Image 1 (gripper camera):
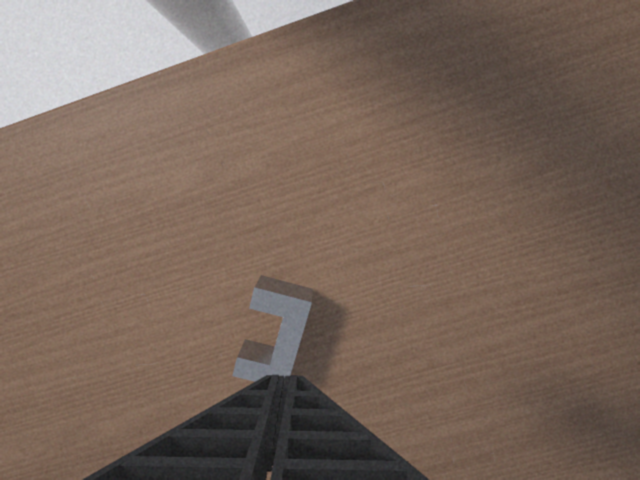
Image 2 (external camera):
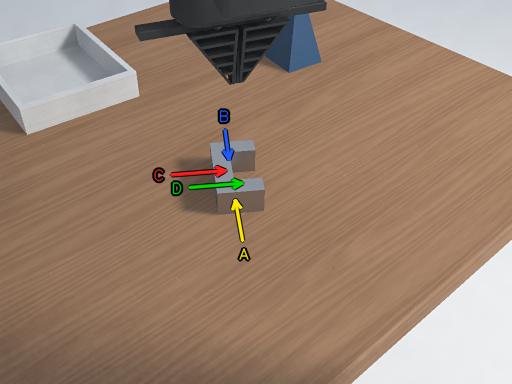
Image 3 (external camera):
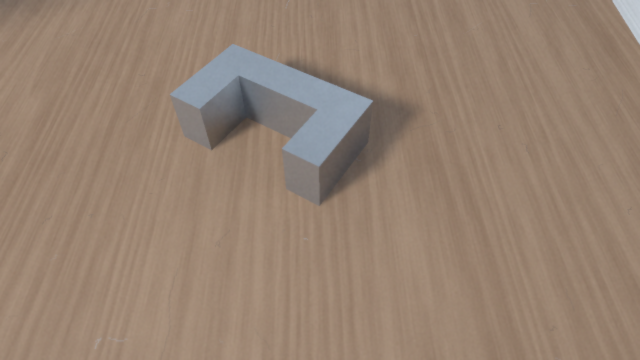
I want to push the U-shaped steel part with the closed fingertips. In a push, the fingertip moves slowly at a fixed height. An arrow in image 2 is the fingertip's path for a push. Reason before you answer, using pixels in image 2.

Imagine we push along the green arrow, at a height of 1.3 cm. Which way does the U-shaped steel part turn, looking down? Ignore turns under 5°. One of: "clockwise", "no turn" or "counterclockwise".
Center of mass: (231, 176)
Path: (190, 187) to (241, 183)
Looking along the push, its line passes 1.2 cm right of the center of mass.
Pushing on the right turns it counterclockwise.
Answer: counterclockwise
